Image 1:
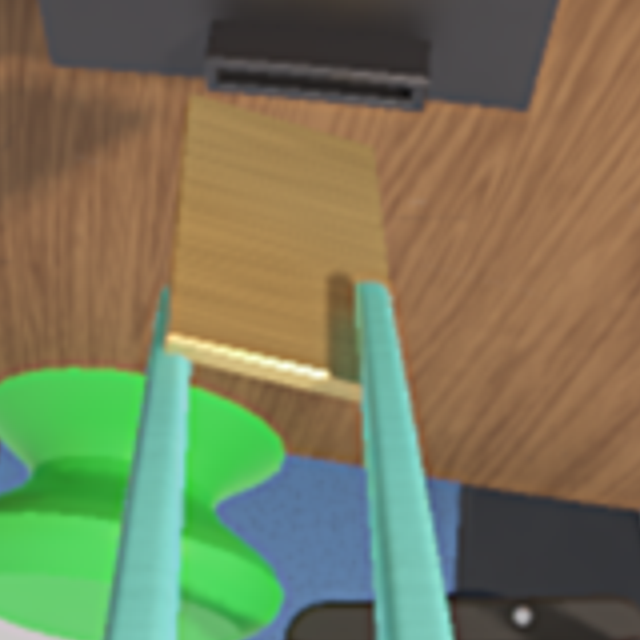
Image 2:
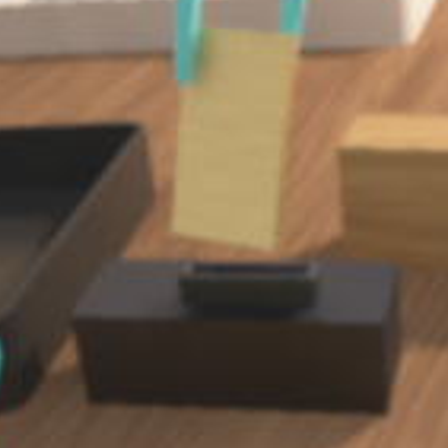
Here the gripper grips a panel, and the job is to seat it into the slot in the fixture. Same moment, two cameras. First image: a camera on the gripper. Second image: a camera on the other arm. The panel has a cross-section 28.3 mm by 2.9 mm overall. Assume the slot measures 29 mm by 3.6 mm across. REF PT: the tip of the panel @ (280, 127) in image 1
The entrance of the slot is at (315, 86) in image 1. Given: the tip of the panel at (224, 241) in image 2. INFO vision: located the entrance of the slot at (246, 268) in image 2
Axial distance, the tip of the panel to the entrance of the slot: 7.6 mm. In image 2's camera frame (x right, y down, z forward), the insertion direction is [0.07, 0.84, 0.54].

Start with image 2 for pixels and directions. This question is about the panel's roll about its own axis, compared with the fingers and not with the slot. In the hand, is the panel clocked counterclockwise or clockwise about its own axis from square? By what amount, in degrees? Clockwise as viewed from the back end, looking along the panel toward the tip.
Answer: Clockwise, 20 degrees

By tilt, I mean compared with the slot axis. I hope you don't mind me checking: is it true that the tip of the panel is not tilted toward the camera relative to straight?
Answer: No

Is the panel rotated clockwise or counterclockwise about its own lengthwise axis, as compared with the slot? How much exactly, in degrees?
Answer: Clockwise, 18 degrees

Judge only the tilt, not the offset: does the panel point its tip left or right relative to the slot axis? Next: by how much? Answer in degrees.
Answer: Left, 11 degrees

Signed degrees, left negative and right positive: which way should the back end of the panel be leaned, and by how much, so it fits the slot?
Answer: -11°

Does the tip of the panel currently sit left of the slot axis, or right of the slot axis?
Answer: Left

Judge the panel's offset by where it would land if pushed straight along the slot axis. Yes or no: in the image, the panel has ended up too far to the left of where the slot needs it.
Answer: Yes
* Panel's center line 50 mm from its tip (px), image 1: (284, 374)
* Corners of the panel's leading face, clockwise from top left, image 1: (190, 93), (373, 146), (366, 161), (184, 109)
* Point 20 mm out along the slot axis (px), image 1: (302, 196)
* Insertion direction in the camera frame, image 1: [0.11, -0.87, 0.47]
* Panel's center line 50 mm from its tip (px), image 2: (241, 30)
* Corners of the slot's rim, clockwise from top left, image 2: (190, 264), (307, 265), (304, 272), (186, 271)
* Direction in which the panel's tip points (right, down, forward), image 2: [-0.09, 0.96, 0.28]
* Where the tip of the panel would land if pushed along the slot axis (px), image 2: (228, 269)
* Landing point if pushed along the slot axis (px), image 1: (285, 87)

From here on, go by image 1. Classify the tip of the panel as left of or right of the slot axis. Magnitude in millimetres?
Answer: Left, 4.4 mm

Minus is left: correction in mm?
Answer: 4.4 mm
